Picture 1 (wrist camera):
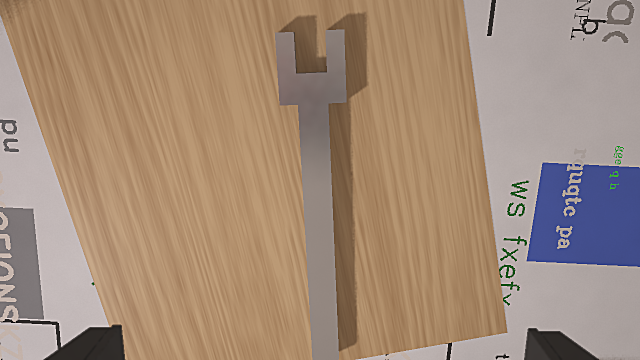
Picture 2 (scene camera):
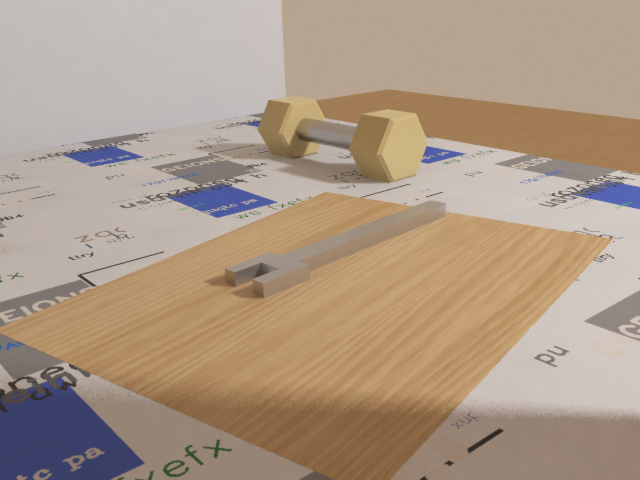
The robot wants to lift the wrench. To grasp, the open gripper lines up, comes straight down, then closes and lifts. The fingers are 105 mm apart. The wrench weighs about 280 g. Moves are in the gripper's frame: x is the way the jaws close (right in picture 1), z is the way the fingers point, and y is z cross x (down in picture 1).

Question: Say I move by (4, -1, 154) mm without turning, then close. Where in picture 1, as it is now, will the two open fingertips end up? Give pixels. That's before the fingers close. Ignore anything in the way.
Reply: (237, 188) and (426, 190)

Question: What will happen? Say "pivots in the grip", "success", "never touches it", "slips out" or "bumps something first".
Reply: never touches it
